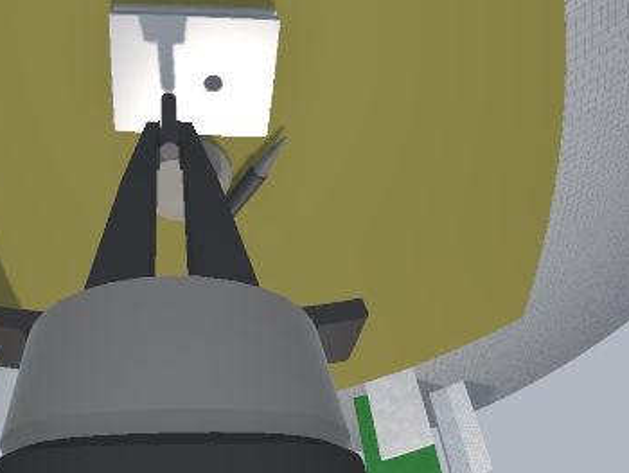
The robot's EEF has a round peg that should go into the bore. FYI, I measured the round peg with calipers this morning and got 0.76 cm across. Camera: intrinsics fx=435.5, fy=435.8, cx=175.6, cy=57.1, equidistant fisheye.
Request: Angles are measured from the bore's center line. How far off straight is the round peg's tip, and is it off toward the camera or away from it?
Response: 5.5°, away from the camera
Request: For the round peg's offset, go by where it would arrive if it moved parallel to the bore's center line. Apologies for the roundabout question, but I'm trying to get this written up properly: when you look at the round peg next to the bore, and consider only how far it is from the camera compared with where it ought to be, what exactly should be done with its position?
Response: Move it closer to the camera
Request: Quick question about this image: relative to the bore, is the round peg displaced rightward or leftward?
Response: It's displaced leftward.
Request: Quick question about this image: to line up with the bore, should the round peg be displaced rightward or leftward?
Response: It should be displaced rightward.
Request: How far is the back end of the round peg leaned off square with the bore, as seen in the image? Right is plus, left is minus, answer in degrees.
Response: 4.2°
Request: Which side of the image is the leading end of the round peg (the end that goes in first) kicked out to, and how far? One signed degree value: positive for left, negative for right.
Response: 4.2°
